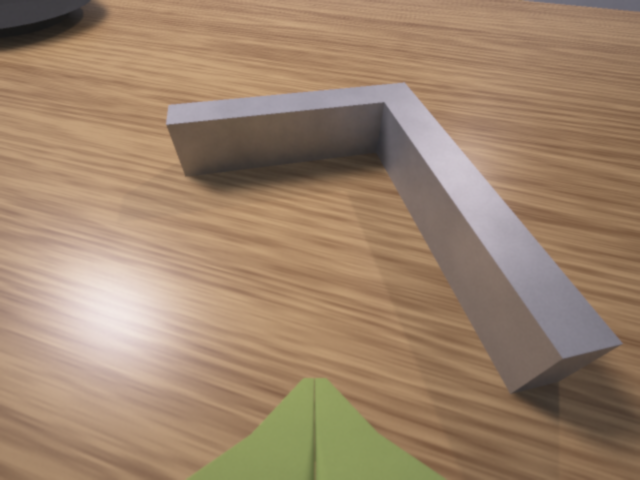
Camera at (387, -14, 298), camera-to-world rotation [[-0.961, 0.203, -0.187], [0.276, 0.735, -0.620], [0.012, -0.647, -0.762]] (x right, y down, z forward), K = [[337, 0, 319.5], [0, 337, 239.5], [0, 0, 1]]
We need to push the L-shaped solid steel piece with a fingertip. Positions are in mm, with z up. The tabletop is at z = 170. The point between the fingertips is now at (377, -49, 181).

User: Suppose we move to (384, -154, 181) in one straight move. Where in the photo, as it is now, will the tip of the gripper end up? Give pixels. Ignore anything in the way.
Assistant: (249, 187)

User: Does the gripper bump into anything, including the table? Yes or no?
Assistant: No
